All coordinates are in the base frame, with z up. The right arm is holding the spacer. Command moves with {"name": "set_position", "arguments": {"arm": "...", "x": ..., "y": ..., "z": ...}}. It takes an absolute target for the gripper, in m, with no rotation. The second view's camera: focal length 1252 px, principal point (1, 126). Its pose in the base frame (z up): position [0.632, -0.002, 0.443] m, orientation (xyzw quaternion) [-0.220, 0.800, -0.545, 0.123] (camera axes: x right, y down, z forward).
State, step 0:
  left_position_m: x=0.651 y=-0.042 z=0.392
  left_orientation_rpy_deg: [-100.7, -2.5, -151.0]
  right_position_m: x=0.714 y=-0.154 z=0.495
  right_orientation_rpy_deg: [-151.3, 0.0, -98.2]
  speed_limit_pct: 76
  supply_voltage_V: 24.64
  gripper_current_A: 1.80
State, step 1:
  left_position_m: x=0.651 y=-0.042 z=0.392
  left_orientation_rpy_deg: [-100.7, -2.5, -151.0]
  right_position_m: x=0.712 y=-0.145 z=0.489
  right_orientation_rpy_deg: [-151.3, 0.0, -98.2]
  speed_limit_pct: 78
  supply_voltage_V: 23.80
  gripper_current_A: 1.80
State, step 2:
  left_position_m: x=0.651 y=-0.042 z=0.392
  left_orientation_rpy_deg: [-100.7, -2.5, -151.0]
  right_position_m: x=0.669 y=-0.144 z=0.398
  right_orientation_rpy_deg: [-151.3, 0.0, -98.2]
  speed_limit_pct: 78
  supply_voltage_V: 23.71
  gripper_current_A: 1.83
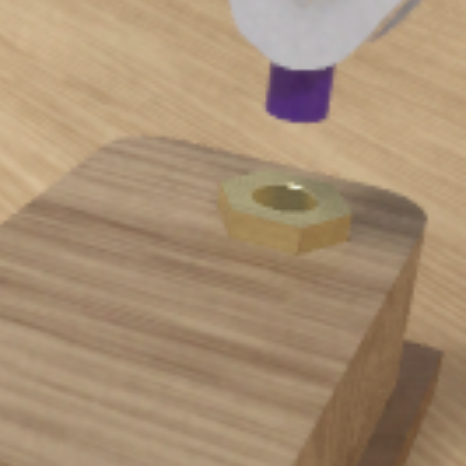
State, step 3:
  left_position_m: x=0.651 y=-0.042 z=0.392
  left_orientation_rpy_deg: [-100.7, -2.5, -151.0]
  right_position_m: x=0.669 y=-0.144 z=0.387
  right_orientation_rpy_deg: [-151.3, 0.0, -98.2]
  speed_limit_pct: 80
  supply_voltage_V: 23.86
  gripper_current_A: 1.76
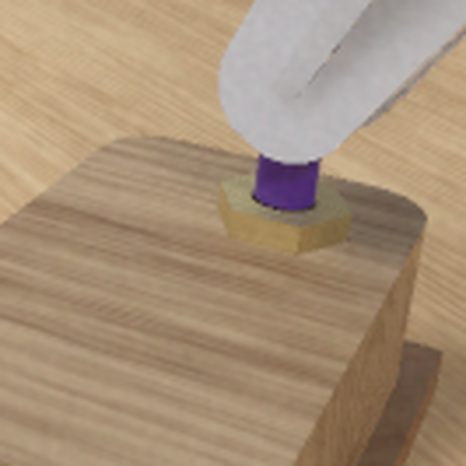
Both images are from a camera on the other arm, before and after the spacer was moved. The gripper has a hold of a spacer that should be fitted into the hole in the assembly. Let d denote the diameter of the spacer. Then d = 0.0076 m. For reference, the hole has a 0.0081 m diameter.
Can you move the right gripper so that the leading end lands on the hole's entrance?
{"name": "set_position", "arguments": {"arm": "right", "x": 0.669, "y": -0.144, "z": 0.387}}
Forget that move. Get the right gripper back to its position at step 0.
{"name": "set_position", "arguments": {"arm": "right", "x": 0.714, "y": -0.154, "z": 0.495}}
